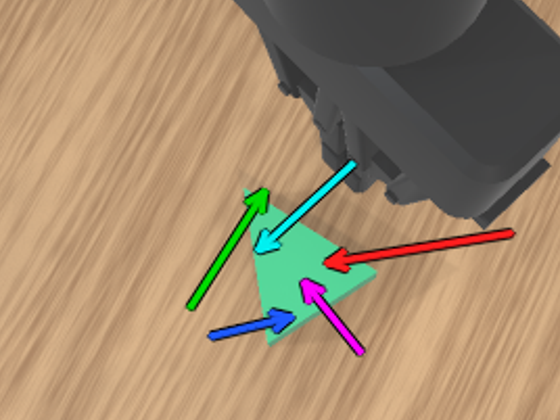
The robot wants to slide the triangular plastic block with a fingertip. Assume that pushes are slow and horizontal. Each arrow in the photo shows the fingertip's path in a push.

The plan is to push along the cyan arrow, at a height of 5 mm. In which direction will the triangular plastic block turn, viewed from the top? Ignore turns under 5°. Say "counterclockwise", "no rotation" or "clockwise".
counterclockwise
